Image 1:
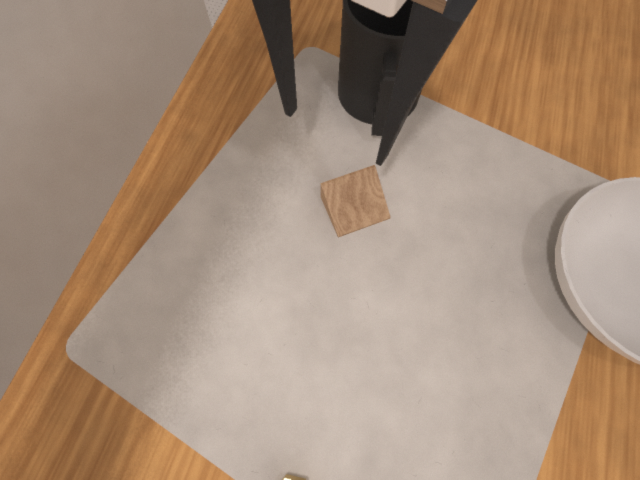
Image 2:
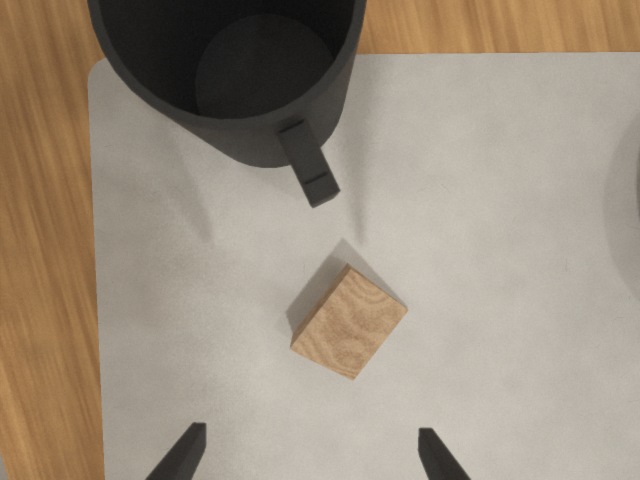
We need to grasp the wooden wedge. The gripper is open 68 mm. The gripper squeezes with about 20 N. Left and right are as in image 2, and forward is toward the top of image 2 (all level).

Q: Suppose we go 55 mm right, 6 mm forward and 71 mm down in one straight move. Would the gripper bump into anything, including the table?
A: No
